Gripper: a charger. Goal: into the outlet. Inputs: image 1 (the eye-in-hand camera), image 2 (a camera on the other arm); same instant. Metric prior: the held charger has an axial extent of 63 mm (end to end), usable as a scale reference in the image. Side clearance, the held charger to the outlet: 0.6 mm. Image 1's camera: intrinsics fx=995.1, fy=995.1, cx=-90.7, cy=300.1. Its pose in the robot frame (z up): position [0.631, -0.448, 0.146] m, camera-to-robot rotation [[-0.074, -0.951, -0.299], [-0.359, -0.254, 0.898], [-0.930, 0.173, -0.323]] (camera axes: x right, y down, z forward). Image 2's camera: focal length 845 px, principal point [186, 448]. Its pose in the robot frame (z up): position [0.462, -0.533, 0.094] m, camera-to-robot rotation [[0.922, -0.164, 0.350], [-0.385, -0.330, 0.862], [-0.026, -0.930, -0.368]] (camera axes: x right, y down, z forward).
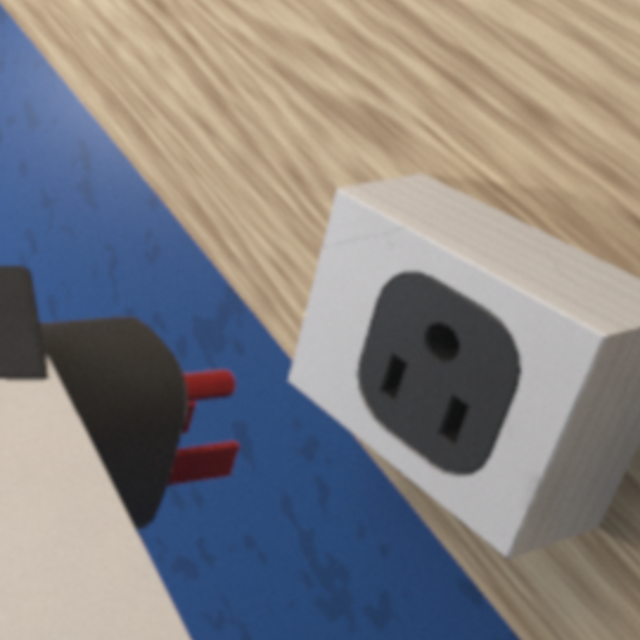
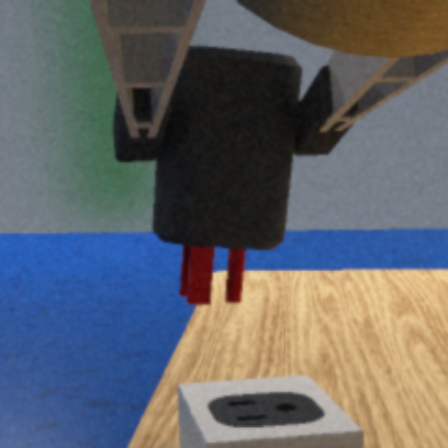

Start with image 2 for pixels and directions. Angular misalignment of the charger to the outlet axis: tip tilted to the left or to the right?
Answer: left
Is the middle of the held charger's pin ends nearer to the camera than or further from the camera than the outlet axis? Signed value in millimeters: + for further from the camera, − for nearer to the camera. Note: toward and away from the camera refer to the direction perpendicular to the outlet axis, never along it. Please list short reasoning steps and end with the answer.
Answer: Image 2: tip at [212, 301], outlet at [265, 408]
Image 1: tip at [219, 412], outlet at [431, 373]
Let g be the gap along the axis, d the offset away from image 2's camera, and s the offset to the right in image 2
s ≈ -14.5 mm
In image 2 it looks 29.9 mm out along the axis: 0.95 g + 0.32 d + 0.01 s = 29.9
In image 1 it looks -2.6 mm across the axis (down is positive): -0.83 d - 0.55 s = -2.6
Solving: g = 27.3 mm, d = 12.7 mm
Answer: 12.7
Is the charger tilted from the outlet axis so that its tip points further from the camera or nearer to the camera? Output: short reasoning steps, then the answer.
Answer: If it were straight, the charger would be seen about 78° from end-on
It's seen about 81° from end-on
Its back end leans 81 - 78 = 3° further from the camera, so its tip points nearer to the camera
Answer: nearer
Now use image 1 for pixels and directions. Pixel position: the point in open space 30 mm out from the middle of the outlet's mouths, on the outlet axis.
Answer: [281, 412]
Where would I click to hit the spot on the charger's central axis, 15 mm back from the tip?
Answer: [145, 421]
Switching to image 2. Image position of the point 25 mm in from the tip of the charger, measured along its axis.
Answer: [219, 209]
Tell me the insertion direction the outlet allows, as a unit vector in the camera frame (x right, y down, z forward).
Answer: [0.03, 0.93, 0.37]
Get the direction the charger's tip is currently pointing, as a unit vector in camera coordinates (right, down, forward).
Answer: [-0.07, 0.94, 0.32]
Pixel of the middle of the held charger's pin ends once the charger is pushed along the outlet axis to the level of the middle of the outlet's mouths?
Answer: [213, 394]
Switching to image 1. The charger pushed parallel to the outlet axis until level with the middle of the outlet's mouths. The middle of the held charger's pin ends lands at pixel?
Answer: [345, 380]
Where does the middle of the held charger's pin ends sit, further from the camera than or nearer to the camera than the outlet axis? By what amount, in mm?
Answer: 19.2 mm further
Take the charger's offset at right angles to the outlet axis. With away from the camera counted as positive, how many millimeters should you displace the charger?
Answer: -19.2 mm
